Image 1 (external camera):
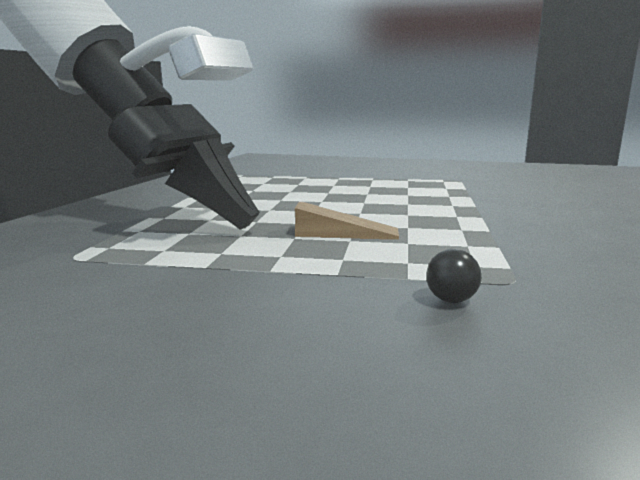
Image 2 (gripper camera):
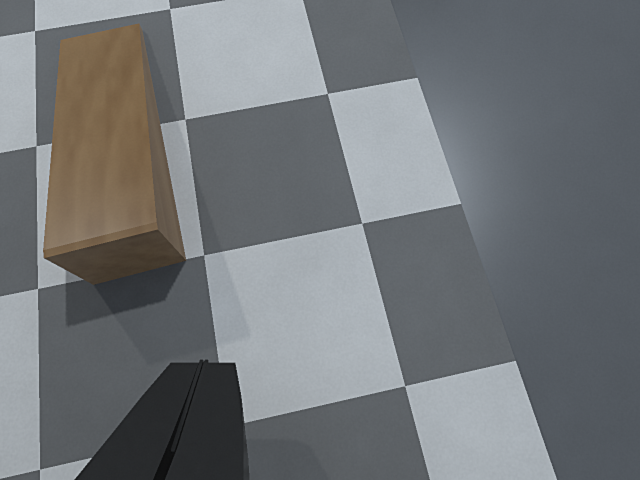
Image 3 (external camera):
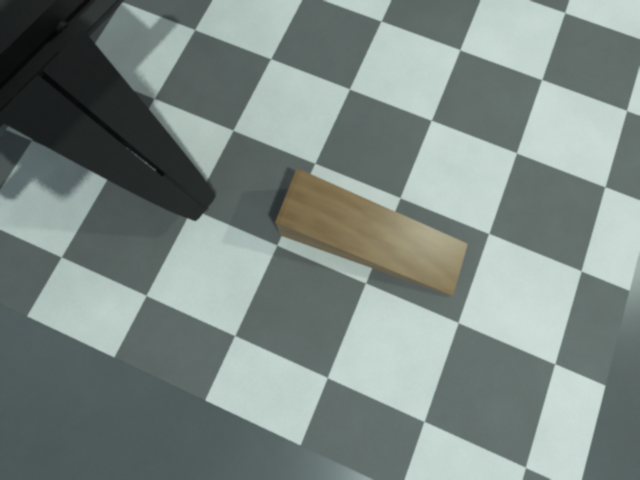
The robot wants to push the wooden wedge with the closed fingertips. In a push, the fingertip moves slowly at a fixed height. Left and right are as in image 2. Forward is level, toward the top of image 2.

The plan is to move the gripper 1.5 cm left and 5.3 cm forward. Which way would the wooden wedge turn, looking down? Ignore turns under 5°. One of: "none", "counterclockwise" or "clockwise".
counterclockwise

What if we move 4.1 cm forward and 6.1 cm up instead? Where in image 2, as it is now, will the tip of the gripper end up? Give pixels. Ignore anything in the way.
(135, 69)

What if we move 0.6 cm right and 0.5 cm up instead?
(228, 386)
